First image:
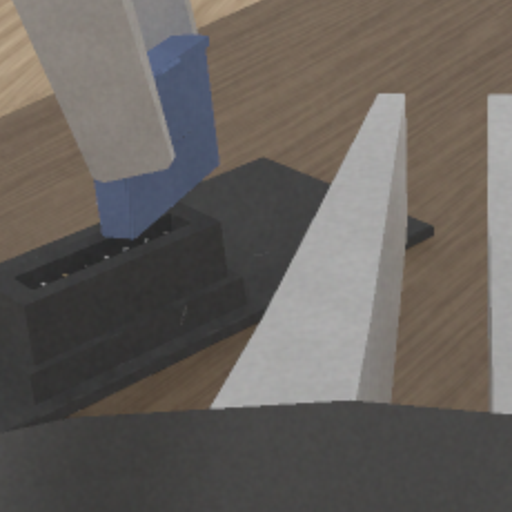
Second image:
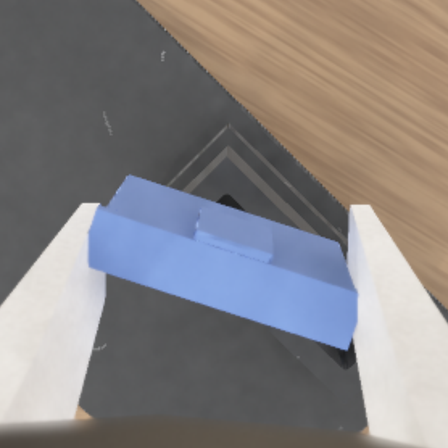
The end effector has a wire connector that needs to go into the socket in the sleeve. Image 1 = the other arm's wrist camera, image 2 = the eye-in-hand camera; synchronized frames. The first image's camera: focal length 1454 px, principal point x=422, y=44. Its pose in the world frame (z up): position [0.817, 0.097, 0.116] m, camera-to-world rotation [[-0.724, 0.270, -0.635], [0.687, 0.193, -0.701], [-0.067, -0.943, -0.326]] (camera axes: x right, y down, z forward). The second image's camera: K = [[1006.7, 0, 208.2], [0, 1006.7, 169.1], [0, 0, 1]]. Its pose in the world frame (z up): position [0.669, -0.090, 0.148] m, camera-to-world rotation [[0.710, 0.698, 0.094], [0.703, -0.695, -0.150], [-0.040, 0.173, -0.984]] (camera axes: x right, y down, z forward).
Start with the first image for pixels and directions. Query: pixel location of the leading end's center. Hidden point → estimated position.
x=164, y=199

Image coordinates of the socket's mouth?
x=105, y=249

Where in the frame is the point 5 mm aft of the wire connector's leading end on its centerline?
x=160, y=174

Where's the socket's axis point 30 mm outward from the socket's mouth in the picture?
x=81, y=92

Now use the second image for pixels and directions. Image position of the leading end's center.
x=227, y=229

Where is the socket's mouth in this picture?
x=287, y=283

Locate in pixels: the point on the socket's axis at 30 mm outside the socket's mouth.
x=296, y=352

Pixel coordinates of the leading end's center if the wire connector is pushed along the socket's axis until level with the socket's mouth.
x=227, y=221

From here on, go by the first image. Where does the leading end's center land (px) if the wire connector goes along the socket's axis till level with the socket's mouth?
x=167, y=224

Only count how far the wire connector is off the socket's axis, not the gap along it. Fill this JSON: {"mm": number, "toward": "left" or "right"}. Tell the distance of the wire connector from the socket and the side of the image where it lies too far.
{"mm": 12, "toward": "right"}

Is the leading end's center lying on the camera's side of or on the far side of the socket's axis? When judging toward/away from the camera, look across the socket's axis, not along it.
far side

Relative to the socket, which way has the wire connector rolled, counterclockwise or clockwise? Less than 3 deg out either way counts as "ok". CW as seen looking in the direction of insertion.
counterclockwise

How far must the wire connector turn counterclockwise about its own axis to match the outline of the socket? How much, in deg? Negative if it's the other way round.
-27

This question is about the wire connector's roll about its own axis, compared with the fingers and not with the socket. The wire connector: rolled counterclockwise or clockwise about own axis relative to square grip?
clockwise

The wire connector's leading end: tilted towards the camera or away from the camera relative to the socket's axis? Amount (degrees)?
0 deg

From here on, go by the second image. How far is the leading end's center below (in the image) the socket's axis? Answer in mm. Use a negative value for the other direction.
-9
